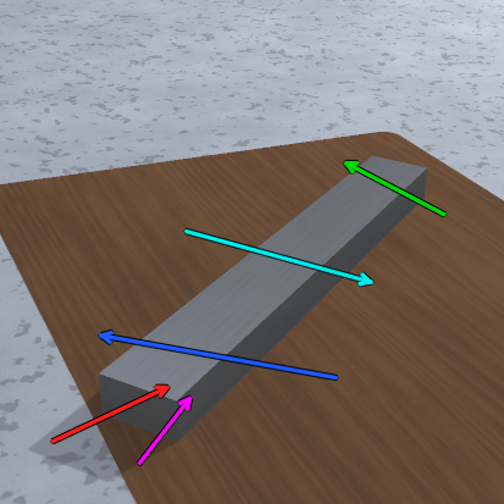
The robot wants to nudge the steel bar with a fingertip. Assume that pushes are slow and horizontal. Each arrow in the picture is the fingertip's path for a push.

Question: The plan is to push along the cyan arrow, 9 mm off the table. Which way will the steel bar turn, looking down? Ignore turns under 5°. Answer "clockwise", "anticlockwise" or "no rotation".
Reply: clockwise
